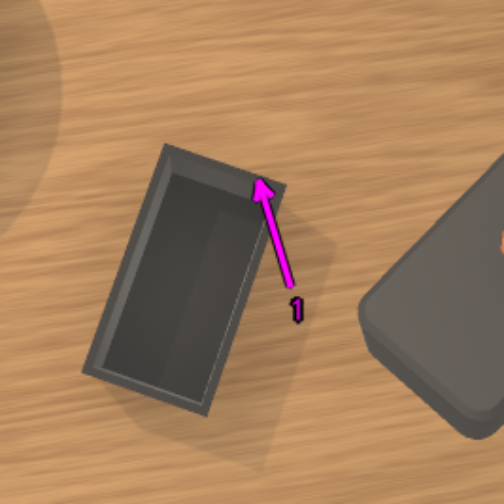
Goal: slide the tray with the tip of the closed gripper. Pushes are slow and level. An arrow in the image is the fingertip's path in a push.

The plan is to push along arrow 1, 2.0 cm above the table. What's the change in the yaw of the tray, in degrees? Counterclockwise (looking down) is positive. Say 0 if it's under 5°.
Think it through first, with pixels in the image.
The push goes from [290, 285] to [259, 182].
In the image, it goes mostly up.
The center of mass is at [186, 283].
The push's line passes right of the center of mass.
Pushing up, right of the center of mass, turns it counterclockwise.
Answer: 13
